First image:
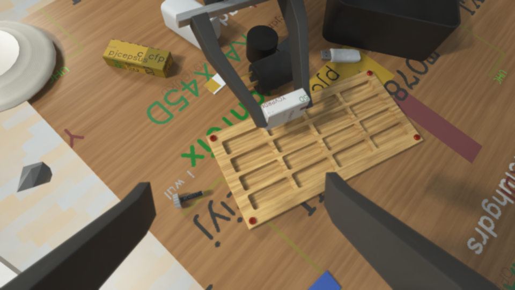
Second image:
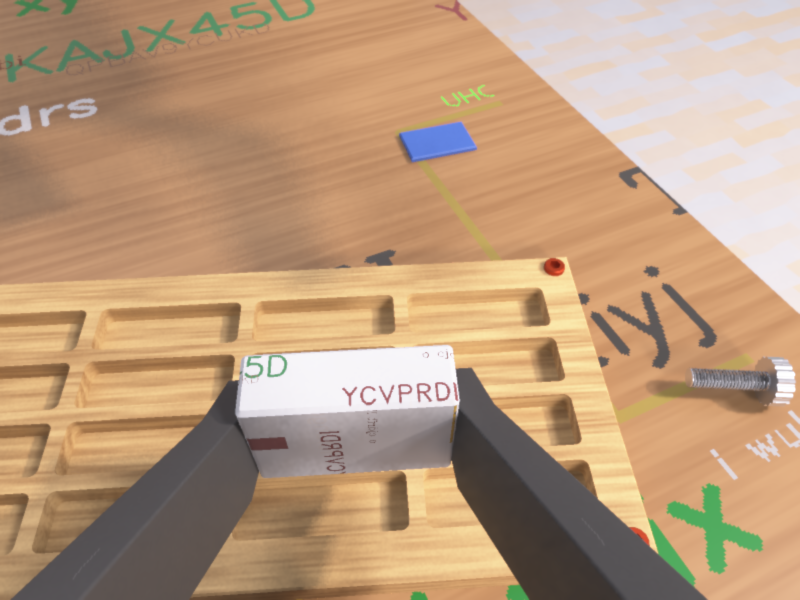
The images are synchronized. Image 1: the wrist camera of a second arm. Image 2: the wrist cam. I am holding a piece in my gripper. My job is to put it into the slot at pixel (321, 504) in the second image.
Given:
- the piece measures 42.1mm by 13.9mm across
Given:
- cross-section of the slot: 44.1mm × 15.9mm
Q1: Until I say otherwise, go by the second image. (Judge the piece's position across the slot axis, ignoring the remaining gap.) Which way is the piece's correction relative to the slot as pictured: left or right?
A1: Left
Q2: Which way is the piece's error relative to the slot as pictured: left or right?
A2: Right
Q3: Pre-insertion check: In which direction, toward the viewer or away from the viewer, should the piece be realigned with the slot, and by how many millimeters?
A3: Toward the viewer, 1.2 mm
